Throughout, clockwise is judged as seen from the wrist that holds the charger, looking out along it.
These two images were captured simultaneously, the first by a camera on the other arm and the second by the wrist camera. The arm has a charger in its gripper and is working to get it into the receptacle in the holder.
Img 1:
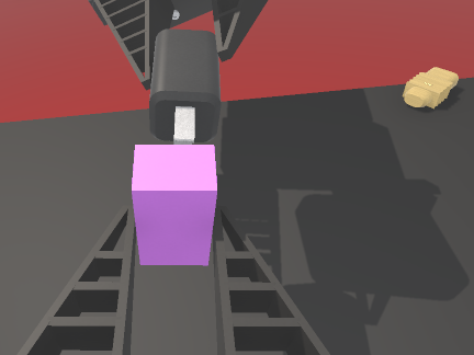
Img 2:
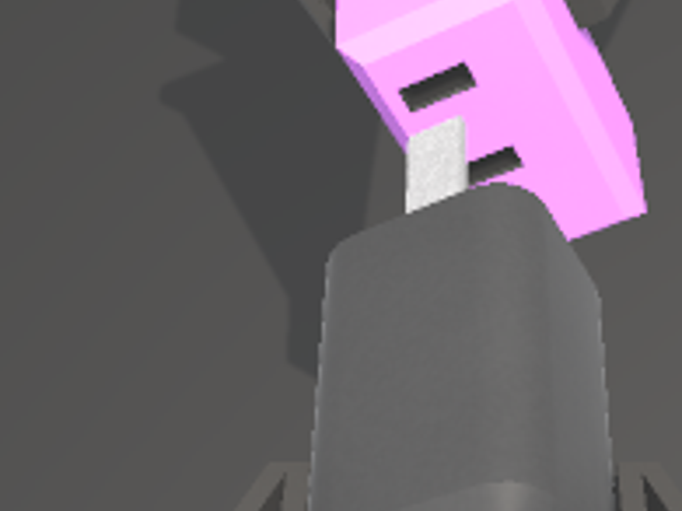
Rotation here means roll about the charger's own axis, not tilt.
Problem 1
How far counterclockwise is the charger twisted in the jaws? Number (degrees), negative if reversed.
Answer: 27

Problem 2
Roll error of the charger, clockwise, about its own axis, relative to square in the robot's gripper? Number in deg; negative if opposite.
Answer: -27
